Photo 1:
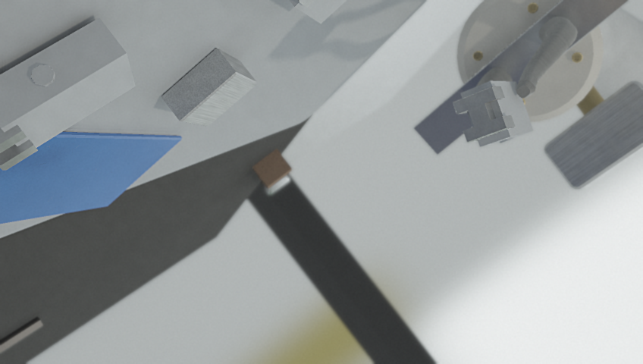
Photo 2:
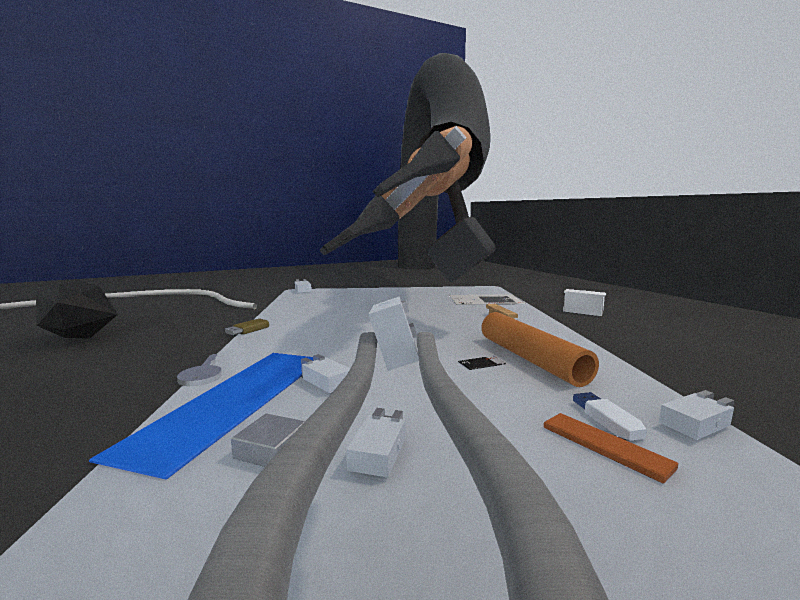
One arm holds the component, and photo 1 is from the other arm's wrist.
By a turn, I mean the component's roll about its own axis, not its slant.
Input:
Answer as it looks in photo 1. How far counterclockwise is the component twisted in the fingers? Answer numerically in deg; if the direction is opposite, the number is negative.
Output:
-18
